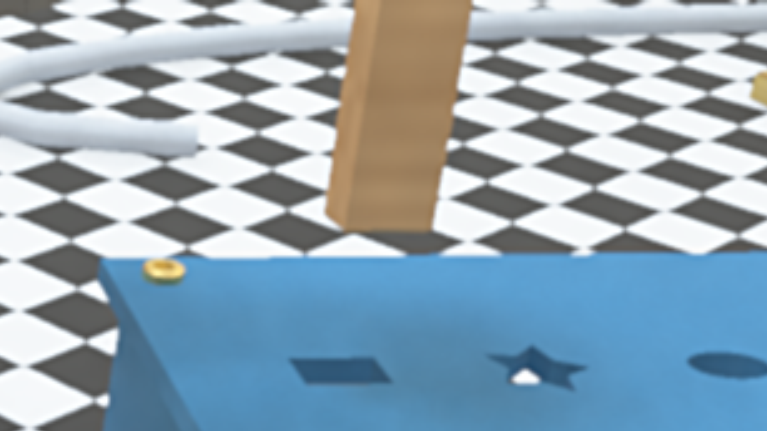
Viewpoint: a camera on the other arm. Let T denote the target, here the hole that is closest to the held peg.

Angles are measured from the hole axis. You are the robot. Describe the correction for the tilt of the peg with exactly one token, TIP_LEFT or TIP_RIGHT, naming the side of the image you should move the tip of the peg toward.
TIP_LEFT
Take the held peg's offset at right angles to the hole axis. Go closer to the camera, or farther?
Farther.
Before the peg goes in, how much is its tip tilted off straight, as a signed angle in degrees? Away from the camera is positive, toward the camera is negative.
-6°
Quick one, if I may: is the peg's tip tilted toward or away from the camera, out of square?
Toward
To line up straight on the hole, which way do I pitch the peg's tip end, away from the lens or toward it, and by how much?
Away from the lens, 6°
